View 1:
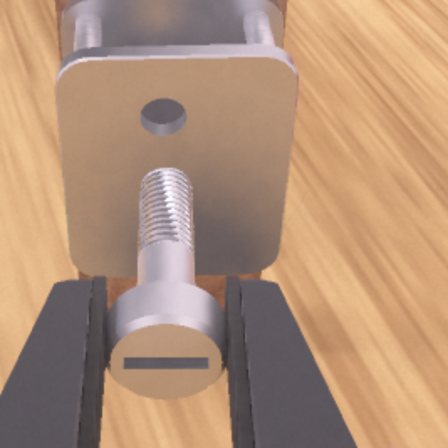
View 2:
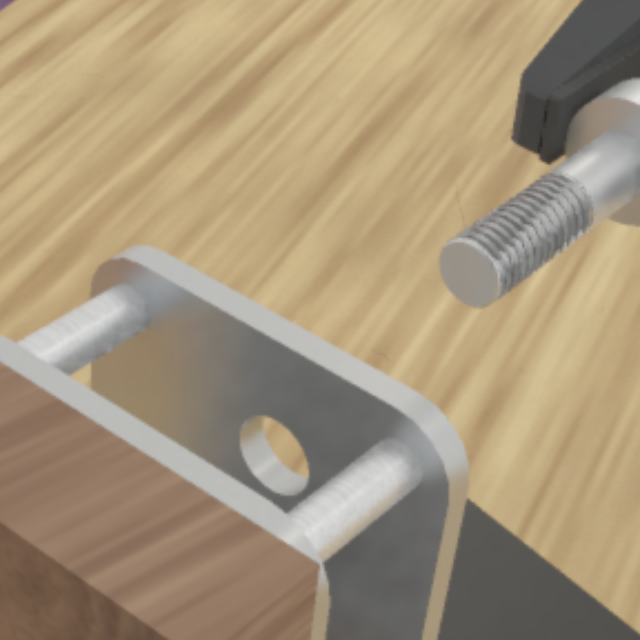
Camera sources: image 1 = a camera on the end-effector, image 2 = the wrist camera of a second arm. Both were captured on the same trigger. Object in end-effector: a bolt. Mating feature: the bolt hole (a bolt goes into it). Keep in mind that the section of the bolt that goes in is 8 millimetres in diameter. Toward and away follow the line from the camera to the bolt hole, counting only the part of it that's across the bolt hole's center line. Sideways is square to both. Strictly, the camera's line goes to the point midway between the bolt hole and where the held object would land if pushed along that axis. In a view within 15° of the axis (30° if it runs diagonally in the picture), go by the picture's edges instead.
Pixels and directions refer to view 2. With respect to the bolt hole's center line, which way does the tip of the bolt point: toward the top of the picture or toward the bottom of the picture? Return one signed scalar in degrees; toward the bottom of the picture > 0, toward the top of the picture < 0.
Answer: 0

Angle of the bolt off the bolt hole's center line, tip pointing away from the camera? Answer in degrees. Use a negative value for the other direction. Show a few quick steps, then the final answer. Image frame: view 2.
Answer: Tip at (467, 274)
30 mm back along its center line: (630, 157)
If it were straight, that would be at (618, 168)
The difference has a component of 16.8 px nearer to the camera
At about 7.5 px/mm, that's 16.8 / 7.5 = 2.2 mm
Its back end leans asin(2.2 / 30) = 4° that way, so its tip points further from the camera
Answer: 4

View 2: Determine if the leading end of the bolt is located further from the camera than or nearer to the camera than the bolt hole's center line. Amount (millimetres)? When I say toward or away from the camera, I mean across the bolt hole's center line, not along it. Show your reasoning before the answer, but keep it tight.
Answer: View 2: tip at (467, 274), bolt hole at (296, 438)
View 1: tip at (166, 186), bolt hole at (163, 117)
Let g be the gap along the axis, d the offset away from view 2's camera, and s the offset downward in view 2
s ≈ -3.4 mm
In view 2 it looks 23.8 mm out along the axis: 0.78 g - 0.62 d - 0.01 s = 23.8
In view 1 it looks 10.6 mm out along the axis: 0.61 g + 0.67 d + 0.43 s = 10.6
Solving: g = 26.0 mm, d = -5.6 mm
Answer: 5.6 mm nearer
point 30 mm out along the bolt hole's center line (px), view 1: (170, 235)
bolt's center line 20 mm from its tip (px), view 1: (166, 278)
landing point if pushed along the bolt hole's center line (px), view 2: (306, 387)
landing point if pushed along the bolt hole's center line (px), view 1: (160, 87)

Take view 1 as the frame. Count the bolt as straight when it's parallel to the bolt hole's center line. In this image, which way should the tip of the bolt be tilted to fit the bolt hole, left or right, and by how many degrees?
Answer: Left, 2 degrees

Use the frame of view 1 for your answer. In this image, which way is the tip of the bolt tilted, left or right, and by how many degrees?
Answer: Right, 2 degrees
